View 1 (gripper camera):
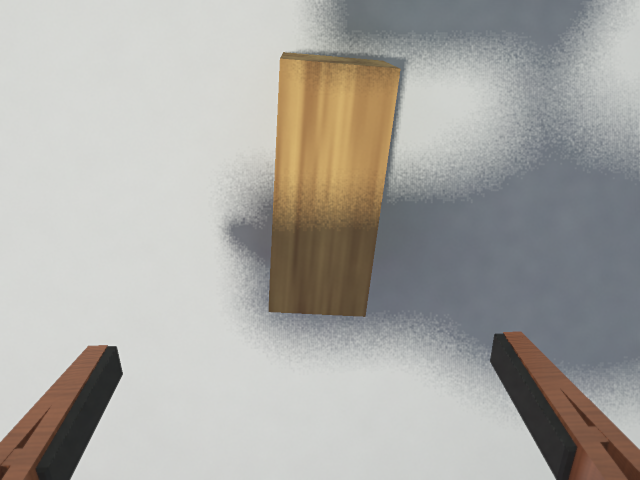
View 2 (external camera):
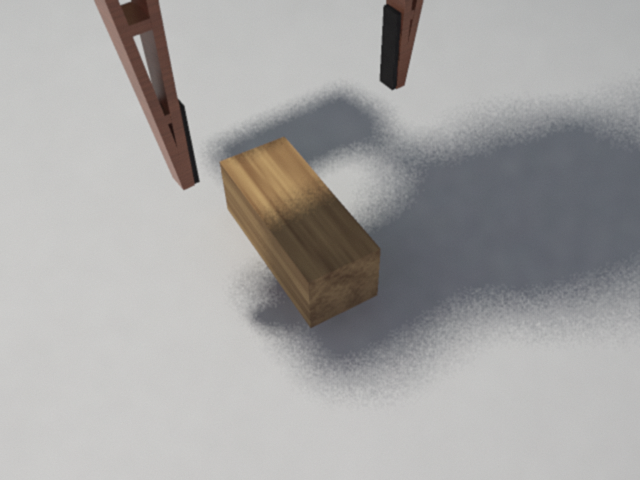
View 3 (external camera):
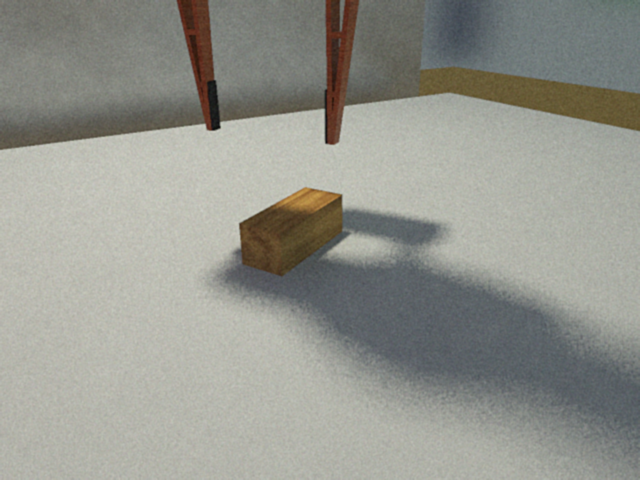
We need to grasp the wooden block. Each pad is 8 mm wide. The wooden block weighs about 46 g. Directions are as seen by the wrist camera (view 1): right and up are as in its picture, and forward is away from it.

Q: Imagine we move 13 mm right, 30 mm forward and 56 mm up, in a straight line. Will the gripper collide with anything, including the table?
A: No.

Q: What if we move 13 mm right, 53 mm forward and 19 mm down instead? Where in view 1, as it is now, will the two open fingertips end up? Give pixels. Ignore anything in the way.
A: [227, 377] and [472, 368]

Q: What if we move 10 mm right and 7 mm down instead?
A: [169, 392] and [539, 379]
